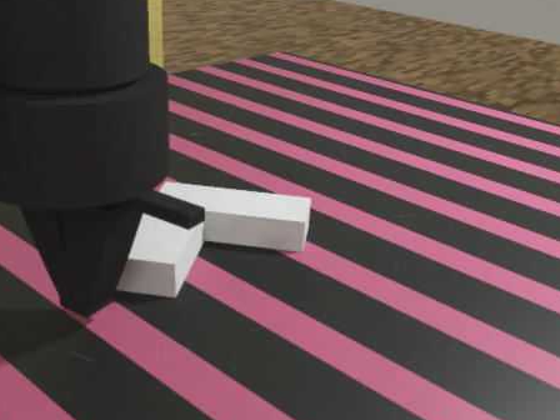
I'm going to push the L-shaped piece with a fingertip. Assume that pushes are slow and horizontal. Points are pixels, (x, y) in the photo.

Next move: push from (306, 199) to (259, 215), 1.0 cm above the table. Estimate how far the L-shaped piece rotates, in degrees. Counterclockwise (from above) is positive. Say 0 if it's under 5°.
-20
